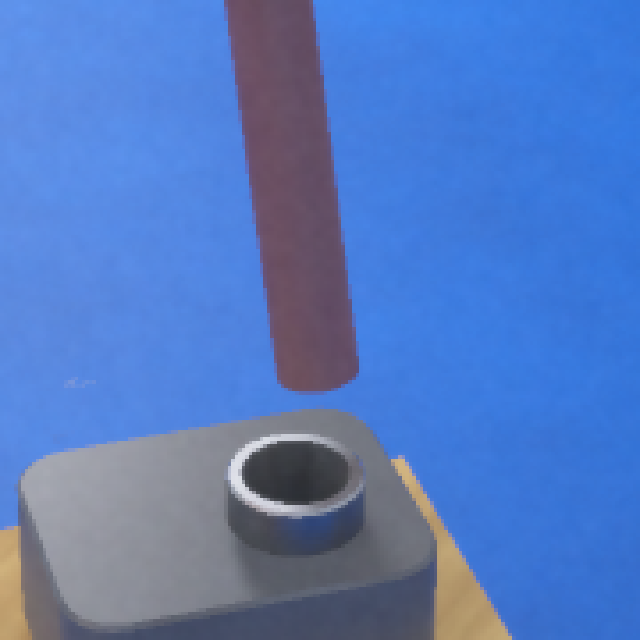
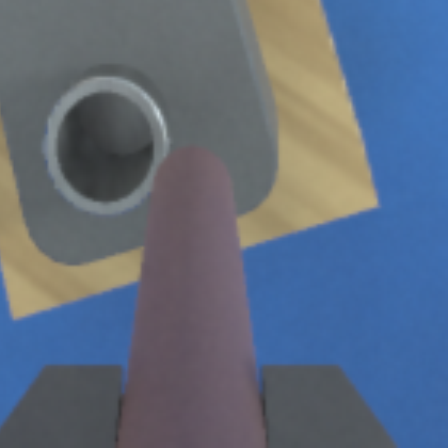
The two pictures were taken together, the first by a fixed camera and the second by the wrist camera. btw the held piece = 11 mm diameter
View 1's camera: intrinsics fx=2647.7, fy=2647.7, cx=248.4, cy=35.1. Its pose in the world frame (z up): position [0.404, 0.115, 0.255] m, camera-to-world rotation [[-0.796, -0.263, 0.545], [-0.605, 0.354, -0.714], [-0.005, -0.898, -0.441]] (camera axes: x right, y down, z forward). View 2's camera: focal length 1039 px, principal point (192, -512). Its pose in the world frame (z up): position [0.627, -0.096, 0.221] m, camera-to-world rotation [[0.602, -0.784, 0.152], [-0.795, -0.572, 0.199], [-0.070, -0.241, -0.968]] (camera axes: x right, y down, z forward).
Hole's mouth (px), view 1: (295, 471)
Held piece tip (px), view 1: (318, 371)
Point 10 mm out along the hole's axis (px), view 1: (295, 406)
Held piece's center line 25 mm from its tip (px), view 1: (295, 200)
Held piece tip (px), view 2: (191, 193)
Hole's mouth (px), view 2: (104, 146)
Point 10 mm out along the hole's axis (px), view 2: (93, 174)
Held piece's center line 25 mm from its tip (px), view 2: (191, 254)
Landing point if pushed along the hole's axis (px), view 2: (195, 173)
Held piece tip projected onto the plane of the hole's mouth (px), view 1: (317, 414)

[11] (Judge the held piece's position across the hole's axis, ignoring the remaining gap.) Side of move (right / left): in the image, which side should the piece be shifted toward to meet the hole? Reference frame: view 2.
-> Left

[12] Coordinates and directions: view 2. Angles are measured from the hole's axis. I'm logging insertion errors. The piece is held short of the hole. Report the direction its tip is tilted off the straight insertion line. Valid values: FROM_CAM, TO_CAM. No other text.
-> FROM_CAM

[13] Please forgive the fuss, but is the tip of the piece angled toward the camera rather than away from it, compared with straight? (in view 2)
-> No

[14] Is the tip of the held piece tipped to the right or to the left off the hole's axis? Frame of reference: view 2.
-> Left

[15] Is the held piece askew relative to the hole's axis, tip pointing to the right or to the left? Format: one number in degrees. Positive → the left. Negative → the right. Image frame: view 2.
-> 2
